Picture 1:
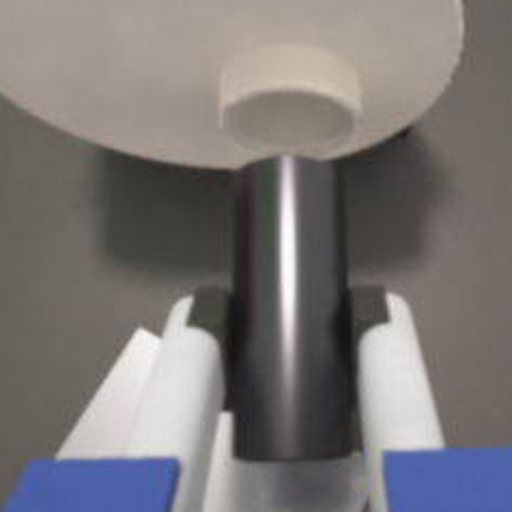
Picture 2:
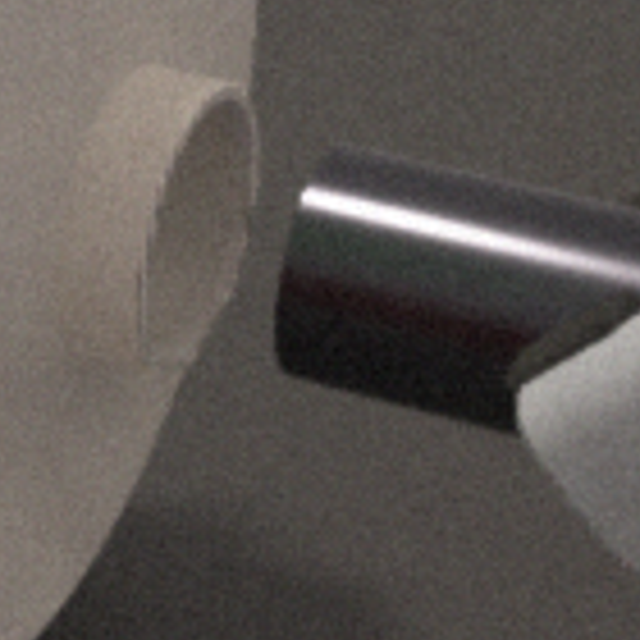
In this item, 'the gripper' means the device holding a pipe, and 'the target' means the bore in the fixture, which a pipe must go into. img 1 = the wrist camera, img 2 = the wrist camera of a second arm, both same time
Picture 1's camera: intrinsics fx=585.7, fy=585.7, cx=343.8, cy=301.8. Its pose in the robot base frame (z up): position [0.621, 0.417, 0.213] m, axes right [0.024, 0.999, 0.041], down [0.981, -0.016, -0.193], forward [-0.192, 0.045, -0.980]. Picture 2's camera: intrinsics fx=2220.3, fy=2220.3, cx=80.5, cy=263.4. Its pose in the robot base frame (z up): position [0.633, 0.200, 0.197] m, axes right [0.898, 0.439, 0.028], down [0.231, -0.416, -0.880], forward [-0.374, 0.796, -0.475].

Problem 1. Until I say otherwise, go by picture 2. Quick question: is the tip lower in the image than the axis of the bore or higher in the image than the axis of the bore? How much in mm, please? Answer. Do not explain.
lower, 0.1 mm
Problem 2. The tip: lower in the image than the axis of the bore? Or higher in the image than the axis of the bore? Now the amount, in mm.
lower, 0.1 mm
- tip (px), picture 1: [290, 179]
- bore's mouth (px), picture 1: [290, 125]
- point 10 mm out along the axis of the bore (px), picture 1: [291, 163]
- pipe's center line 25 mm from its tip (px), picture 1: [291, 280]
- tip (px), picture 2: [318, 260]
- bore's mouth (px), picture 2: [202, 231]
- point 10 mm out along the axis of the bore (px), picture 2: [283, 251]
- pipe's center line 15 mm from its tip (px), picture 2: [446, 291]
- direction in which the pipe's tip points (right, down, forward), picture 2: [-0.90, -0.23, 0.37]
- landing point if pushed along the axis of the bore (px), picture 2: [202, 231]
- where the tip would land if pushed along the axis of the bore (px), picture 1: [290, 125]
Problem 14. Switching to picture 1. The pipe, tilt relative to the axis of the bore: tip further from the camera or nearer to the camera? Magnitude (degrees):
0°
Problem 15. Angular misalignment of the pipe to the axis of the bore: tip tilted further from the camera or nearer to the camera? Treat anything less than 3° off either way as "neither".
neither
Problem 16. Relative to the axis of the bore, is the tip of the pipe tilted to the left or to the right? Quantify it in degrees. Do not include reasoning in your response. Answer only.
0°
